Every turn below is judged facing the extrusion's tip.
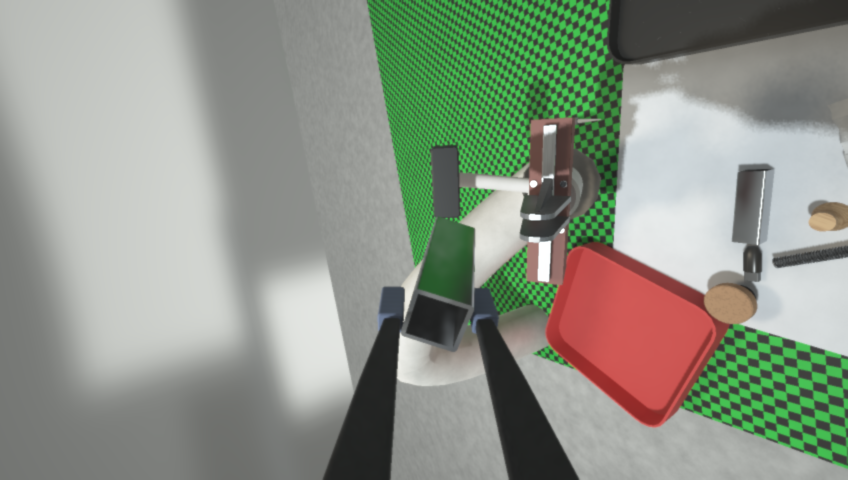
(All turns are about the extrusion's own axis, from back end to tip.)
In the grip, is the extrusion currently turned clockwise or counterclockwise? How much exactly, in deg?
counterclockwise, 14°
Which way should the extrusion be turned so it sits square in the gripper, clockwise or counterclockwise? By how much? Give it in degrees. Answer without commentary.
clockwise, 14°
